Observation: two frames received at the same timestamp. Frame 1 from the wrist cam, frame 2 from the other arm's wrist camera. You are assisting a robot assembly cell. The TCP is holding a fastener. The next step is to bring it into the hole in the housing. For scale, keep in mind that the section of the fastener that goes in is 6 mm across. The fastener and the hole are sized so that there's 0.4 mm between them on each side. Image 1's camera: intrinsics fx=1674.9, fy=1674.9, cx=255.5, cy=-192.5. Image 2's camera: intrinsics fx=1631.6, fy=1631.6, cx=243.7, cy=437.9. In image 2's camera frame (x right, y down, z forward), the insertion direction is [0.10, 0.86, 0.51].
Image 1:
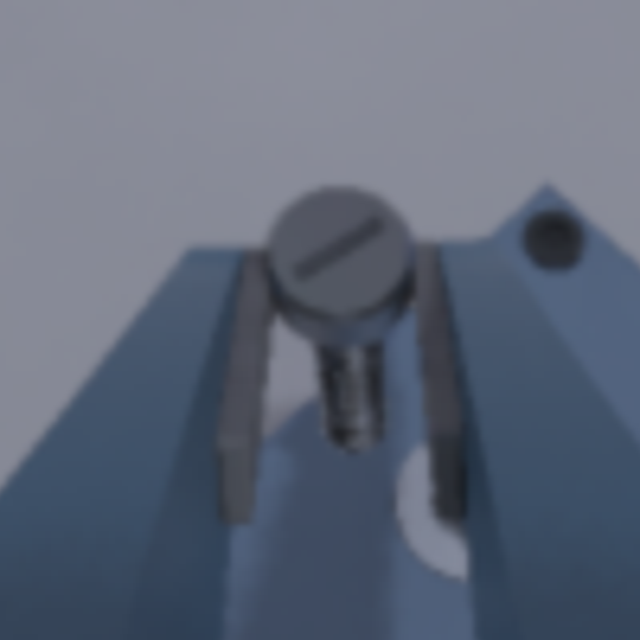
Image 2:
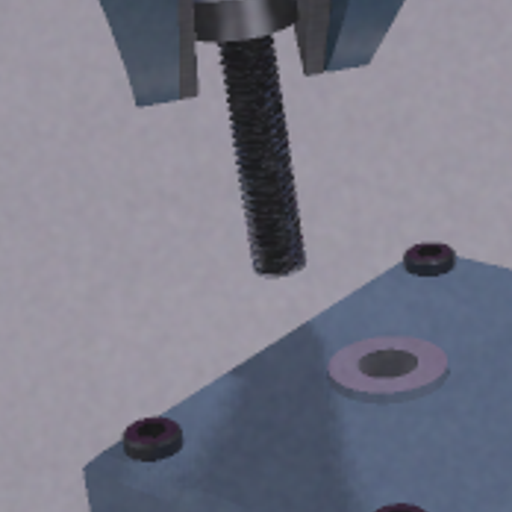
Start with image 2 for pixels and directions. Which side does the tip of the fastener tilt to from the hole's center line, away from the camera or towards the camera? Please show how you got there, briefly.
Tip at [280, 267]
20 mm back along its center line: [252, 86]
If it were straight, that would be at [262, 88]
The difference has a component of 3.0 px away from the camera
At about 3.18 px/mm, that's 3.0 / 3.18 = 0.9 mm
Its rear end leans asin(0.9 / 20) = 3° that way, so its tip points towards the camera
=> Towards
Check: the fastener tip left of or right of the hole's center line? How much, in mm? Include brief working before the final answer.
Tip at [280, 267], hole at [387, 363]
Gap along the axis ≈ 11.9 mm
Pushed straight in, it lands at [289, 364]
Its miss has a component of 98.0 px left
Scale that way ≈ 9.05 px/mm
Offset = 98.0 / 9.05 = 10.8 mm
=> Left, 10.8 mm
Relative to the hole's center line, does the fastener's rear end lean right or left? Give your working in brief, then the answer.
Tip at [280, 267]
20 mm back along its center line: [252, 86]
If it were straight, that would be at [262, 88]
The difference has a component of 10.4 px left
At about 9.83 px/mm, that's 10.4 / 9.83 = 1.1 mm
Its rear end leans asin(1.1 / 20) = 3° that way, so its tip points right
=> Left
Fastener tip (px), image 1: [353, 421]
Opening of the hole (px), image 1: [467, 502]
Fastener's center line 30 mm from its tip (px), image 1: [339, 254]
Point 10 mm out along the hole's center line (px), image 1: [474, 465]
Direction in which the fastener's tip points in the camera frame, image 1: [0.08, 0.68, 0.73]
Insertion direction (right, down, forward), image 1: [0.03, 0.64, 0.76]
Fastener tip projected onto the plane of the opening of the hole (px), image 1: [351, 468]
